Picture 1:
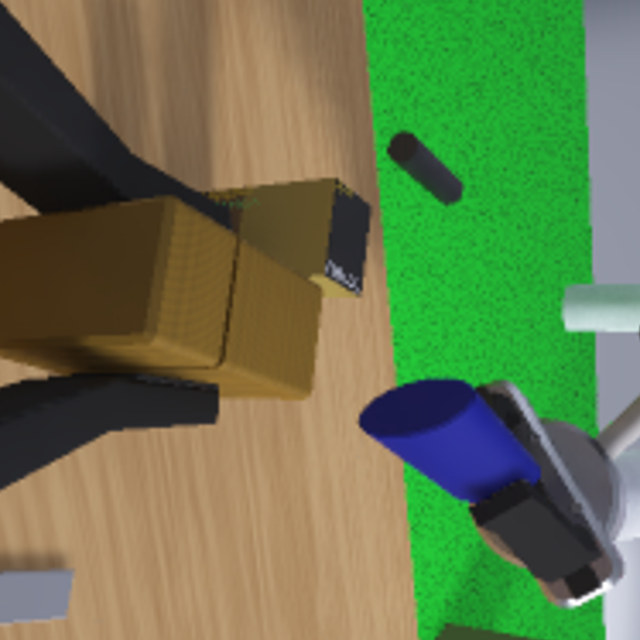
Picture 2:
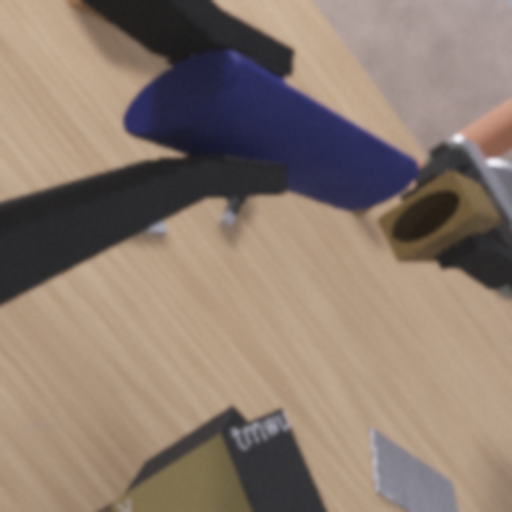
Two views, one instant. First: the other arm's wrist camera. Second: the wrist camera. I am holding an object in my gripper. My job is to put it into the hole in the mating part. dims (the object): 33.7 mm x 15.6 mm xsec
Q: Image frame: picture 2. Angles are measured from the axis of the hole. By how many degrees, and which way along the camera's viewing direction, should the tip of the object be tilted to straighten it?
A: 8° away from the camera
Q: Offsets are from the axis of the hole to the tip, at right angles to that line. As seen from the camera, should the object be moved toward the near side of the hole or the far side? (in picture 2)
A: far
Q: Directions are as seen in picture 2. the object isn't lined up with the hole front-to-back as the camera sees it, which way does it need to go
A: back, away from the camera
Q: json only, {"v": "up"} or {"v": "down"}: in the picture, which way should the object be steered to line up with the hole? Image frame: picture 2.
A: {"v": "down"}
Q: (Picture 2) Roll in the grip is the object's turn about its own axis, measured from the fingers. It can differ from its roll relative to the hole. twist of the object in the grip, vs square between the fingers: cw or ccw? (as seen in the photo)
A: ccw
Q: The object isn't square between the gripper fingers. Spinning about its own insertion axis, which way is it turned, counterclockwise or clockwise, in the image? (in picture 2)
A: counterclockwise
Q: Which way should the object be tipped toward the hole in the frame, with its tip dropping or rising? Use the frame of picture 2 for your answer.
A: rising
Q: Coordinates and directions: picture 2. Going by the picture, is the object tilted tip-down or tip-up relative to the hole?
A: tip-down
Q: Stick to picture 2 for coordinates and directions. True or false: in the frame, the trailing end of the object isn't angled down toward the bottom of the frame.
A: True
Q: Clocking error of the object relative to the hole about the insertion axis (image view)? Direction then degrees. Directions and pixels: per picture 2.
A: CW 15 deg
